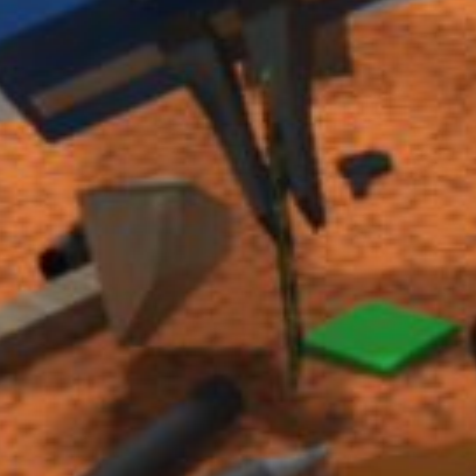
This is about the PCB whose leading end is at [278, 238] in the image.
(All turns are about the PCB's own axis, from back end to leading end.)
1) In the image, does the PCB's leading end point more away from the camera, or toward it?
toward
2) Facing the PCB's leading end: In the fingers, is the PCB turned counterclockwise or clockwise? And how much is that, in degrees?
clockwise, 19°
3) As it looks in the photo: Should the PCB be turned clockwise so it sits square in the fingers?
no
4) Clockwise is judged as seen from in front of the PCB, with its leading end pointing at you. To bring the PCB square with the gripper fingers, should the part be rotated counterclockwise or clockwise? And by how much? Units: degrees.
counterclockwise, 19°
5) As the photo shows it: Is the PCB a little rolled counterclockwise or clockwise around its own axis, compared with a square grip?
clockwise
